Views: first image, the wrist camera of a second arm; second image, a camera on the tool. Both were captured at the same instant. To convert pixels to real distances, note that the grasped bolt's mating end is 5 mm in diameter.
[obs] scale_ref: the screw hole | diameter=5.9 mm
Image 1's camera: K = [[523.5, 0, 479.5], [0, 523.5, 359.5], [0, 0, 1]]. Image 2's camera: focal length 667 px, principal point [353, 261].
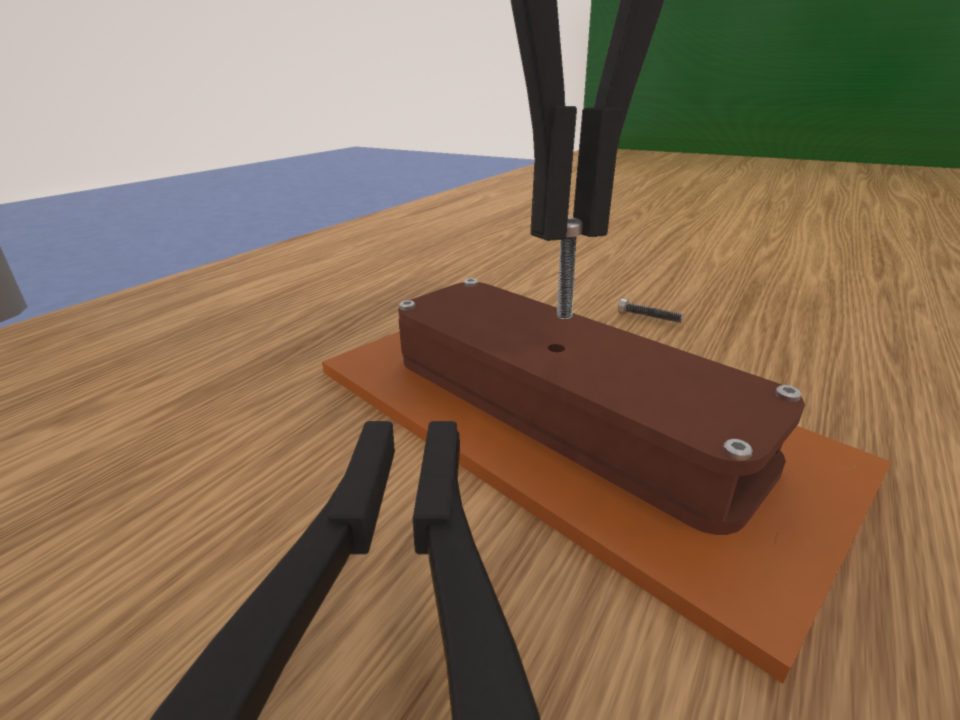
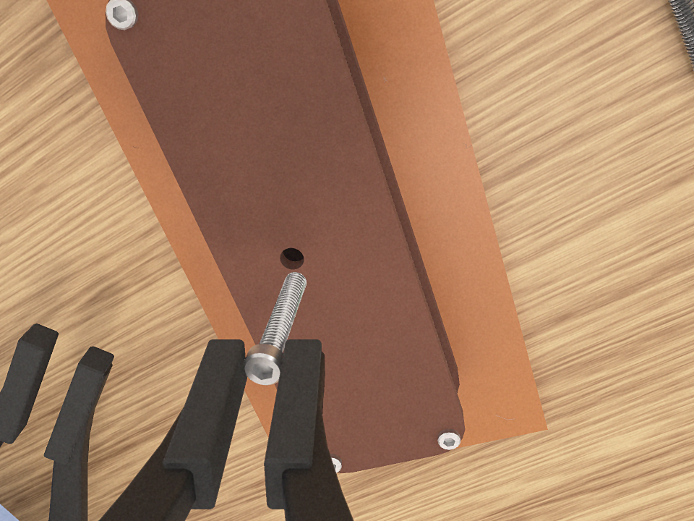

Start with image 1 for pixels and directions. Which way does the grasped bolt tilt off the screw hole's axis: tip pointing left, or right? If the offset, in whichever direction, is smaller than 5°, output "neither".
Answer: neither

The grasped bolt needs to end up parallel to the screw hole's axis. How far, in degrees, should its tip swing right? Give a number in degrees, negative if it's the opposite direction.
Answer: -1

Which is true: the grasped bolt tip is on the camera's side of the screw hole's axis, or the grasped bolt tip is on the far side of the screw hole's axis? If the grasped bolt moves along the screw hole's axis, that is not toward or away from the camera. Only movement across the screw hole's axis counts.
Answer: Far side

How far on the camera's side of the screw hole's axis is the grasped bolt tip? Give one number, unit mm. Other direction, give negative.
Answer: -1.7

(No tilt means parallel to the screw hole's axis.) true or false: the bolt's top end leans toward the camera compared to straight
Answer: true

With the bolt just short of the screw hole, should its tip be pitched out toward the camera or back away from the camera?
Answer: Out toward the camera

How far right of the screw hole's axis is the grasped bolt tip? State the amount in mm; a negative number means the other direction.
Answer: 2.0

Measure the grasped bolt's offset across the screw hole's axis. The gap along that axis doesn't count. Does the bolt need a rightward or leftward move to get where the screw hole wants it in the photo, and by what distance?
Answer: Leftward, 2.0 mm
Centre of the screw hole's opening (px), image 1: [556, 348]
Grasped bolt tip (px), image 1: [564, 316]
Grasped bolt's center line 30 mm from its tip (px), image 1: [568, 226]
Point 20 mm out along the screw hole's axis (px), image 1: [559, 291]
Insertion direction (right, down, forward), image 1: [0.01, 0.88, 0.48]
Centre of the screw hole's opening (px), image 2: [291, 258]
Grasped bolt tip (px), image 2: [296, 280]
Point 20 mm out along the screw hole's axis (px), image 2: [278, 301]
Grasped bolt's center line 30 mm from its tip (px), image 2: [264, 366]
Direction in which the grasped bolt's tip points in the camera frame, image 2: [0.13, -0.51, 0.85]
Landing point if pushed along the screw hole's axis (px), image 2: [302, 258]
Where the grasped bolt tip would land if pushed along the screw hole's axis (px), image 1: [562, 346]

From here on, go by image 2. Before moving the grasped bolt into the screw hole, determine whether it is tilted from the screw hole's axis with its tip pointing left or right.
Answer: Right

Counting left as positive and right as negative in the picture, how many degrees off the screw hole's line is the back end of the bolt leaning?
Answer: 3°
